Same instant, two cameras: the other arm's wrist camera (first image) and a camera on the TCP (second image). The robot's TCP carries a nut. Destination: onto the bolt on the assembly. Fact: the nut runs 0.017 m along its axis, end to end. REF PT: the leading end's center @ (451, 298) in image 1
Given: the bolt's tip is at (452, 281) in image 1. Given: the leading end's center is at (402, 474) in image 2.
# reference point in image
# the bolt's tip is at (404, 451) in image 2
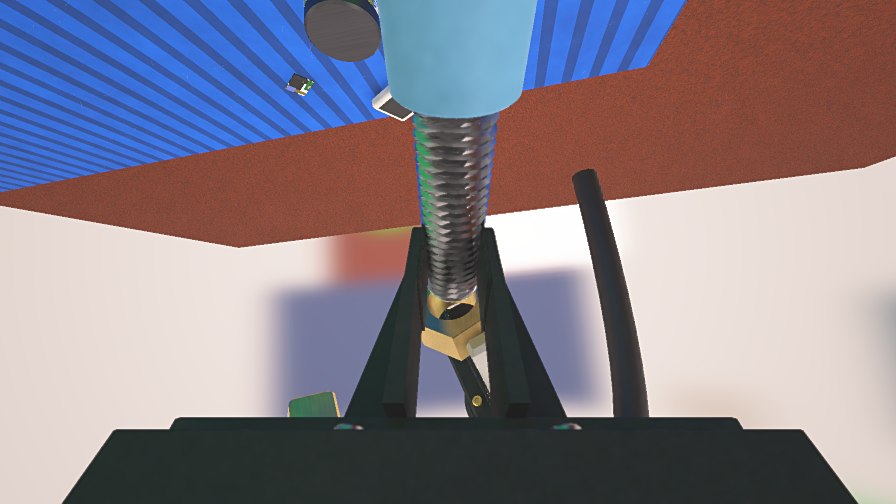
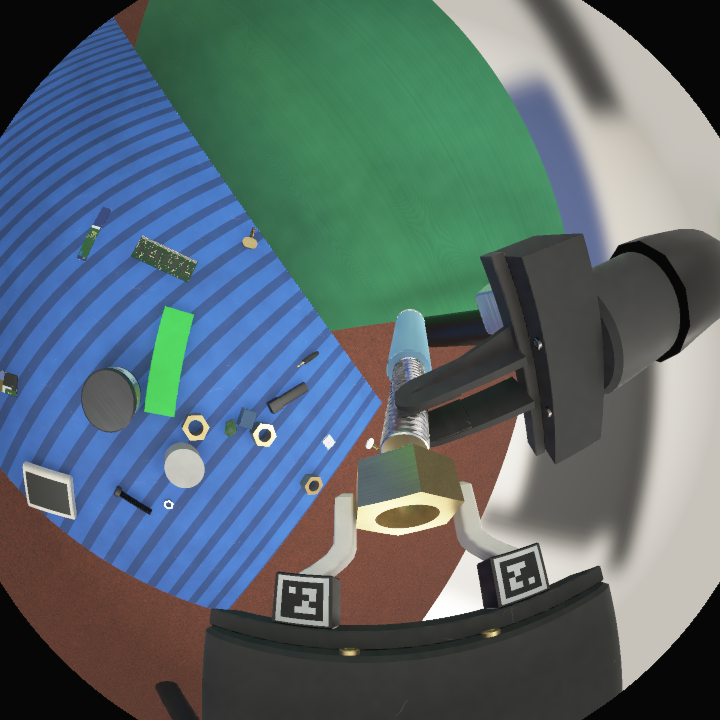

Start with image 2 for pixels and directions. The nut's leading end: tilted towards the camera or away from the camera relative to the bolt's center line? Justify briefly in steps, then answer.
If it were straight, the nut would be seen about 49° from end-on
It's seen about 59° from end-on
Its tail end leans 59 - 49 = 10° away from the camera, so its leading end points towards the camera
Final answer: towards
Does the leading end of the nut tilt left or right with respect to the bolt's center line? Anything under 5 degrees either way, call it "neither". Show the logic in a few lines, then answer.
Leading end at (402, 474)
10 mm back along its center line: (405, 499)
If it were straight, that would be at (400, 496)
The difference has a component of 5.4 px right
At about 3.04 px/mm, that's 5.4 / 3.04 = 1.8 mm
Its tail end leans asin(1.8 / 10) = 10° that way, so its leading end points left
Final answer: left
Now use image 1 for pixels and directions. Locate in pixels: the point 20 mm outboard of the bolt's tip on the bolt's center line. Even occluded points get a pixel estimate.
(451, 309)
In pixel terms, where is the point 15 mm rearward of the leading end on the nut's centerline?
(459, 319)
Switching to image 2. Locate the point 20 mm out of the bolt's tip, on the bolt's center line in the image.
(400, 492)
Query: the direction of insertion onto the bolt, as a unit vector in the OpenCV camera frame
[0.18, -0.41, 0.89]
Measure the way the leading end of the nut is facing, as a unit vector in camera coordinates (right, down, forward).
[0.00, -0.56, 0.83]
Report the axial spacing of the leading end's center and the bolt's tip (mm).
11.9 mm
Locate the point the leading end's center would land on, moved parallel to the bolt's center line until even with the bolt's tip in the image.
(404, 451)
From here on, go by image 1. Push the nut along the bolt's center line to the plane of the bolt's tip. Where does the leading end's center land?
(451, 281)
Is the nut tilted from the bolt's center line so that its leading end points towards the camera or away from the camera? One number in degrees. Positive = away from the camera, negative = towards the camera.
5
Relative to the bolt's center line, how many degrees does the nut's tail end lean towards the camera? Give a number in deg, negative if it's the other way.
5
